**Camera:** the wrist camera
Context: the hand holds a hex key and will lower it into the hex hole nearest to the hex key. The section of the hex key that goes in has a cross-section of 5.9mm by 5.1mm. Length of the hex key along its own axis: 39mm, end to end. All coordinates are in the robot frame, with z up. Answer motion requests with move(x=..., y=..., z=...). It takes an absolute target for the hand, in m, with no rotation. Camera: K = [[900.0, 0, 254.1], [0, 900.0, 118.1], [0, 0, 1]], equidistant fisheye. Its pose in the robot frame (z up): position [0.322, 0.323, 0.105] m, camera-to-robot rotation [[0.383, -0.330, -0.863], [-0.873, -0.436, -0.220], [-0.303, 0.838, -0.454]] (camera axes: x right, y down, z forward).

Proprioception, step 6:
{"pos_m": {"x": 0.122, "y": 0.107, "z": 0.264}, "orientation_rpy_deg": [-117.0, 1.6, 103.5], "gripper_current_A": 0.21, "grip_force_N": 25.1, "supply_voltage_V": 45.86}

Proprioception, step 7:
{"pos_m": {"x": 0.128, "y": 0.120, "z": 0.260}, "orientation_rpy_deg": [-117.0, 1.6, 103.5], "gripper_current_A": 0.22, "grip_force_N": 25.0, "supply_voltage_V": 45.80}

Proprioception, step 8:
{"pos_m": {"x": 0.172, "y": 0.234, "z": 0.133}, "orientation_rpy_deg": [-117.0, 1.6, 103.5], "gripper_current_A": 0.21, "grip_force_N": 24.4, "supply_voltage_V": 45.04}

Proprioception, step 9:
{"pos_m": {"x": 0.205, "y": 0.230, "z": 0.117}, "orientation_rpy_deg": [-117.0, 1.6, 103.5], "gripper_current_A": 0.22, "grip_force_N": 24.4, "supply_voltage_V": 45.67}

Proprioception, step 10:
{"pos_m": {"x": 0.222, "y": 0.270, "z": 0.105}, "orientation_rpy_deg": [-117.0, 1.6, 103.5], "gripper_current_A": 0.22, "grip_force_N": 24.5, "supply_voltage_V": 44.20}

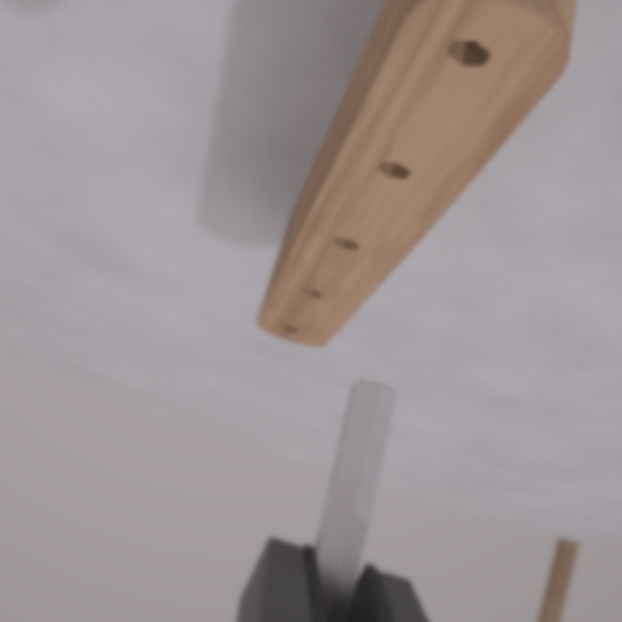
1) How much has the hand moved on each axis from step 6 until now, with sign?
{"x": 0.100, "y": 0.163, "z": -0.159}

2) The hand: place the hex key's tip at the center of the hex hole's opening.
move(x=0.230, y=0.273, z=0.061)
